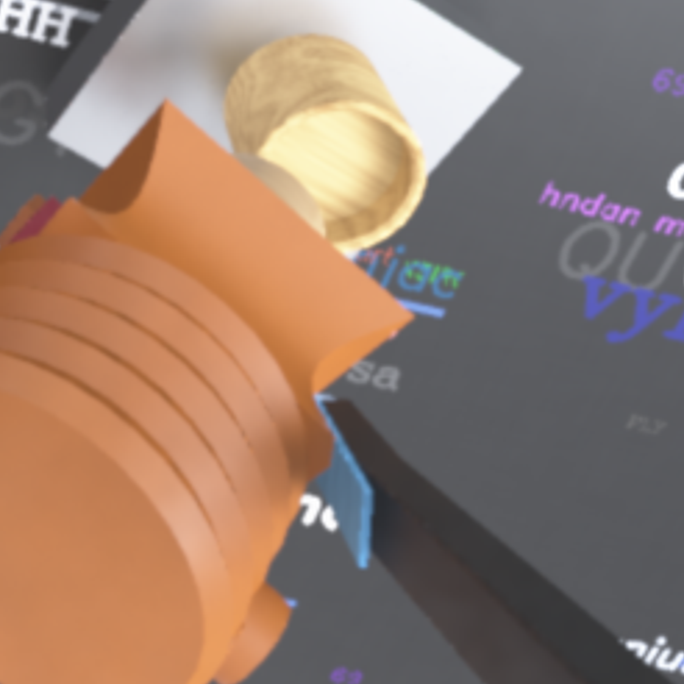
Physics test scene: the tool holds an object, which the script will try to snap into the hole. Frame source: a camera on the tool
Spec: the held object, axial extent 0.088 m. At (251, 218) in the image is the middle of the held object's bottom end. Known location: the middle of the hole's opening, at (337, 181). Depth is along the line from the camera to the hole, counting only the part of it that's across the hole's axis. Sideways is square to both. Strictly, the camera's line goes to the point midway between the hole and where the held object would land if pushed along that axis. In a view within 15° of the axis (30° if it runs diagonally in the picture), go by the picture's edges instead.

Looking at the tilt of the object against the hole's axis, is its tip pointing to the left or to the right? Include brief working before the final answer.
Tip at (251, 218)
50 mm back along its center line: (134, 381)
If it were straight, that would be at (309, 402)
The difference has a component of 158.7 px to the left
At about 6.75 px/mm, that's 158.7 / 6.75 = 23.5 mm
Its rear end leans asin(23.5 / 50) = 28° that way, so its tip points to the right
Answer: right
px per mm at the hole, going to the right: 5.4
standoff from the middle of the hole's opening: 12.9 mm
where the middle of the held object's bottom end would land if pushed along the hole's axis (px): (239, 182)
